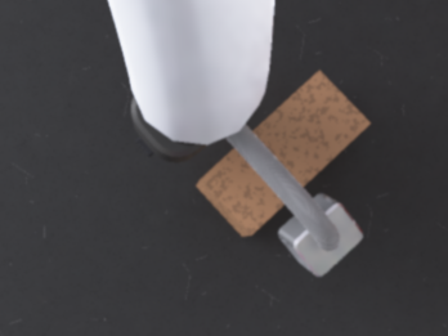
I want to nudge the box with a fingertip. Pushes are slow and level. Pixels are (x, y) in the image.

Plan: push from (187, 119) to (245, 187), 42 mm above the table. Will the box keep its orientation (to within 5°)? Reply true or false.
false
